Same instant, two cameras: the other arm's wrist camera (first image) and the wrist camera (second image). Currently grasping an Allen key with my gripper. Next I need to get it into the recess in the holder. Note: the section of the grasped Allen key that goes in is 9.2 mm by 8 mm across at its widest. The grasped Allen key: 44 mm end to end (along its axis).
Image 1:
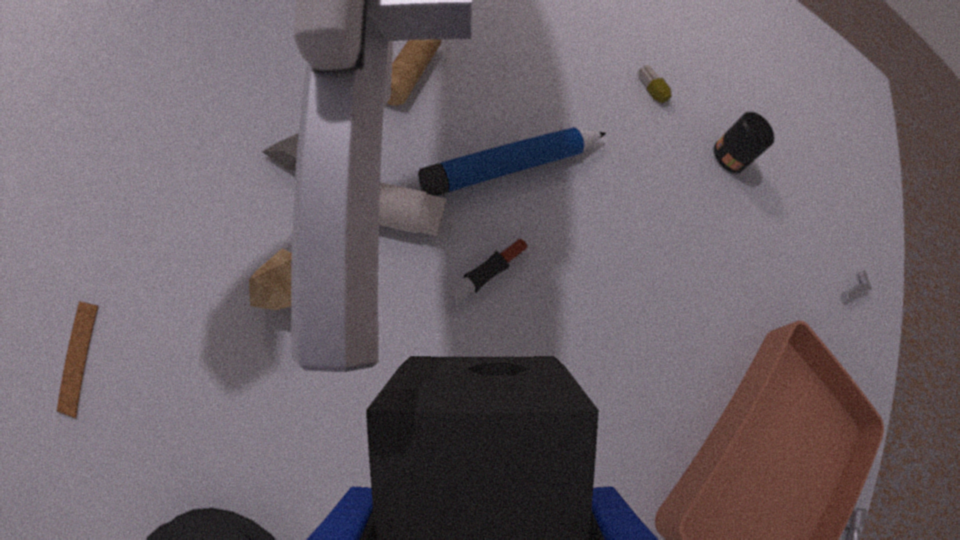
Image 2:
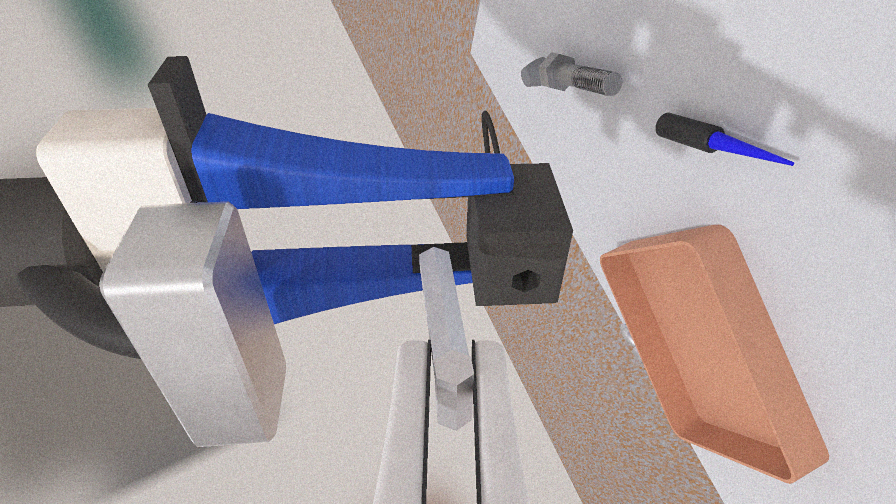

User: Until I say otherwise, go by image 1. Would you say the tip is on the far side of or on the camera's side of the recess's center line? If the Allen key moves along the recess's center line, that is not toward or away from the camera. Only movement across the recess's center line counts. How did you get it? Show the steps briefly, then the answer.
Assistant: Image 1: tip at (334, 365), recess at (497, 369)
Image 2: tip at (434, 258), recess at (526, 281)
Let g be the gap along the axis, d the offset away from image 1's camera, and s the offset to the right in image 1
s ≈ -20.0 mm
In image 1 it looks -0.1 mm out along the axis: 0.97 g + 0.23 d + 0.03 s = -0.1
In image 2 it looks -22.6 mm across the axis (right is positive): 0.99 d - 0.16 s = -22.6
Solving: g = 6.7 mm, d = -26.1 mm
Answer: Camera's side
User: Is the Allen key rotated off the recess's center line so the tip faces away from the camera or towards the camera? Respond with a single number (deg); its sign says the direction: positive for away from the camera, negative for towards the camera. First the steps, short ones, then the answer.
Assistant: Tip at (334, 365)
30 mm back along its center line: (343, 79)
If it were straight, that would be at (339, 72)
The difference has a component of 7.5 px away from the camera
At about 3.79 px/mm, that's 7.5 / 3.79 = 2.0 mm
Its tail end leans asin(2.0 / 30) = 4° that way, so its tip points towards the camera
Answer: -4
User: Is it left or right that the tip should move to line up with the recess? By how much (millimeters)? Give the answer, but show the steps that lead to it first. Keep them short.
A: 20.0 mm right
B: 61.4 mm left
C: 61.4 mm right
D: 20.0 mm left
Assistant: Tip at (334, 365), recess at (497, 369)
Gap along the axis ≈ 6.6 mm
Pushed straight in, it lands at (338, 427)
Its miss has a component of 155.1 px left
Scale that way ≈ 7.77 px/mm
Offset = 155.1 / 7.77 = 20.0 mm
Answer: A
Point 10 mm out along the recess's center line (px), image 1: (497, 305)
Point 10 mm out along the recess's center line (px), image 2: (531, 305)
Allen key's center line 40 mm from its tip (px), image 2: (454, 383)
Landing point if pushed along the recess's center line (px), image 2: (432, 241)
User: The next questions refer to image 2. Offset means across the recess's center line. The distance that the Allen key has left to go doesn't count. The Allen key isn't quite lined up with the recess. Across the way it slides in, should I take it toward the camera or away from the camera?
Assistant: away
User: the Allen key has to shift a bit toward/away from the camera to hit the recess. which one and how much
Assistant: away, 21.5 mm
